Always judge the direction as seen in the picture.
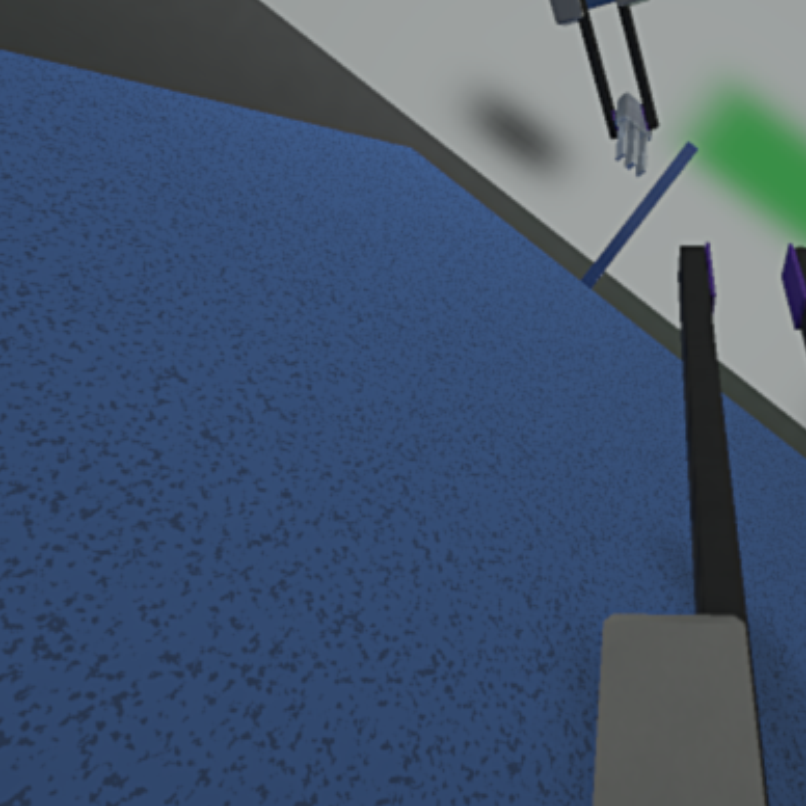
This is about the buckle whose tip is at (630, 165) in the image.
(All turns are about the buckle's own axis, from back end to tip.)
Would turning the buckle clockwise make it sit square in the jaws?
yes
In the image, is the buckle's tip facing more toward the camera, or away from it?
toward
